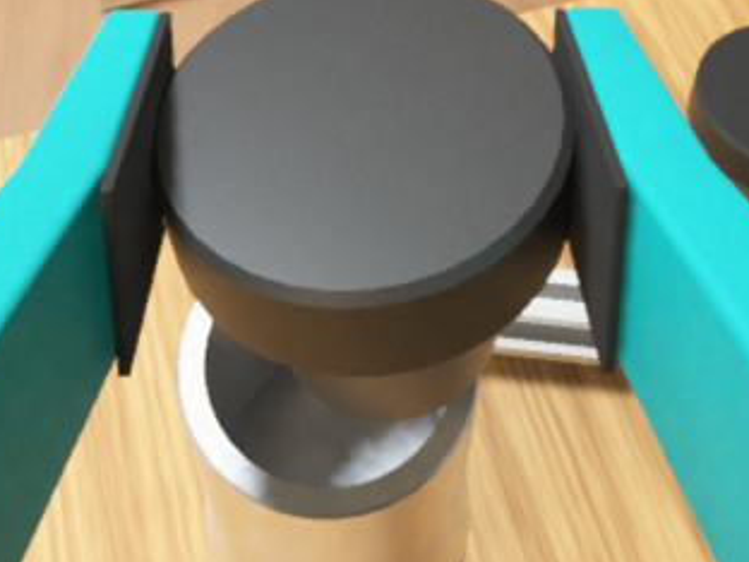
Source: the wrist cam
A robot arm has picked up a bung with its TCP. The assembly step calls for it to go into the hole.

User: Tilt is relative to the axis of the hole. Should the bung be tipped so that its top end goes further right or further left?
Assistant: right

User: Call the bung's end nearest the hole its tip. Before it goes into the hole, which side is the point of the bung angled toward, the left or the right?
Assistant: It's angled toward the right.

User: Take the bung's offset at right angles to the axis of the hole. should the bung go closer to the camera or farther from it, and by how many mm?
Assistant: closer to the camera, 1 mm

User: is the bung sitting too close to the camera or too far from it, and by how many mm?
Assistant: too far from the camera, 1 mm

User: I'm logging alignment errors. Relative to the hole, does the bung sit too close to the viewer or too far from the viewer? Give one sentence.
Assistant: It sits too far from the viewer.

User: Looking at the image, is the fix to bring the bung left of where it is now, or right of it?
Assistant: The fix is to bring it left.

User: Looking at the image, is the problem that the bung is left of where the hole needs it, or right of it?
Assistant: It's right of it.

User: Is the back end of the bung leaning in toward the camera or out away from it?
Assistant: away

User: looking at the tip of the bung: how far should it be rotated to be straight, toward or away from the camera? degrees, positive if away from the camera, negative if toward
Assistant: +7.0°
